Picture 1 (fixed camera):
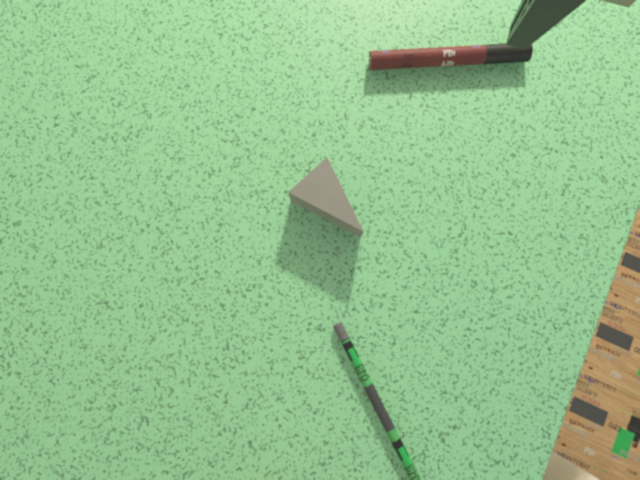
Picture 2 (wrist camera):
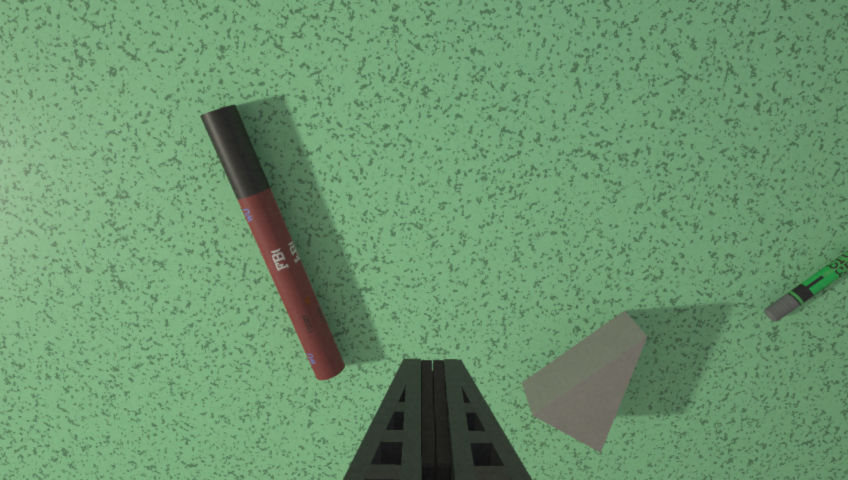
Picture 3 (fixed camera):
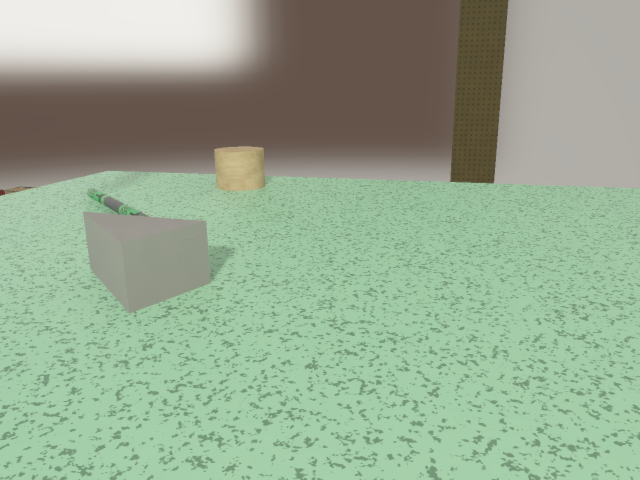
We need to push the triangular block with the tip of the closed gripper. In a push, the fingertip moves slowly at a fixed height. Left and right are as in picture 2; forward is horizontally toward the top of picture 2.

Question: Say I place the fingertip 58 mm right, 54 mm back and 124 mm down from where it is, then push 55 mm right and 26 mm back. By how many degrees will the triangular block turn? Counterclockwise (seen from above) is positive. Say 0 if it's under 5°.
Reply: -52
